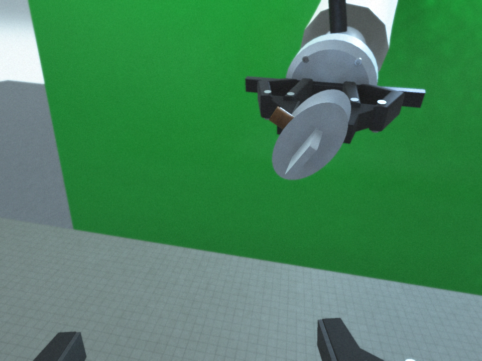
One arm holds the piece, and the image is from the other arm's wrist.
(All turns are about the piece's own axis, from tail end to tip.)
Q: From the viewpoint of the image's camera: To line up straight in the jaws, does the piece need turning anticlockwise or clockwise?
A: anticlockwise

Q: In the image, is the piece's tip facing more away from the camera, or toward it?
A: toward
